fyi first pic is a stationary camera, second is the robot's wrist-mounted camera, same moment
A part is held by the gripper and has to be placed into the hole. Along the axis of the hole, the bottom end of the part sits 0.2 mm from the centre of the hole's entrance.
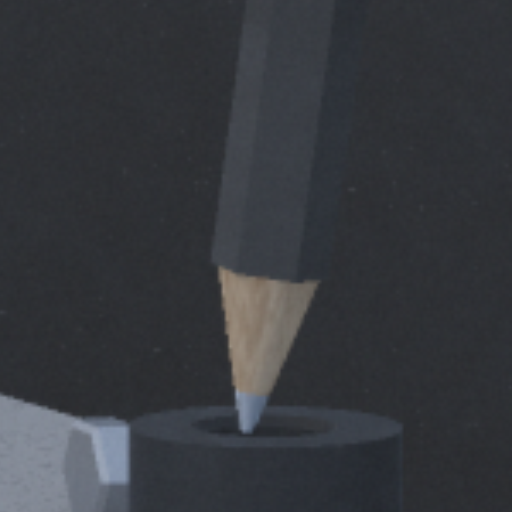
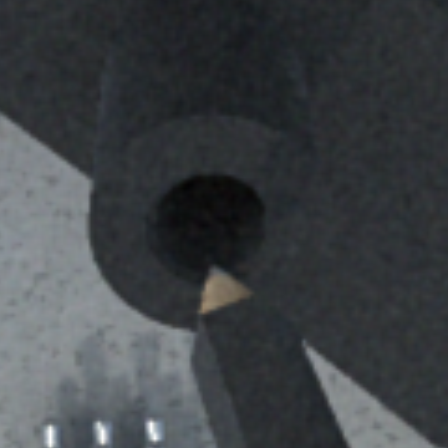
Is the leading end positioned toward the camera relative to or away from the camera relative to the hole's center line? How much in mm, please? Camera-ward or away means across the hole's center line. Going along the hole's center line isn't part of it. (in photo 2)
Away, 4.7 mm
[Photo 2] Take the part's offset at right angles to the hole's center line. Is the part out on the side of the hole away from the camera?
Yes
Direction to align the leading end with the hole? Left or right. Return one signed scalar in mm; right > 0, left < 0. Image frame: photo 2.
0.0
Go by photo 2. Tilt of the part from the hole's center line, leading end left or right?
Left
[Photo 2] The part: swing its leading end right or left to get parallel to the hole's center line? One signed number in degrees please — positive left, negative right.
-8
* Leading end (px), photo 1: (247, 430)
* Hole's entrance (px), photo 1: (264, 425)
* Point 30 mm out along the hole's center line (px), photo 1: (264, 84)
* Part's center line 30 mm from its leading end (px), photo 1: (294, 88)
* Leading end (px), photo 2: (214, 271)
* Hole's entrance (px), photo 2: (211, 227)
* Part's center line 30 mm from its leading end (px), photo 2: (278, 440)
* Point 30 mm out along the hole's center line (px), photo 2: (222, 394)
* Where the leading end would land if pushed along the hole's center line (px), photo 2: (214, 269)
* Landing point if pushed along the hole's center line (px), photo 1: (247, 433)
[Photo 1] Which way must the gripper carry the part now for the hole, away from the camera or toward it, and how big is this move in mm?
Away from the camera, 4.5 mm.
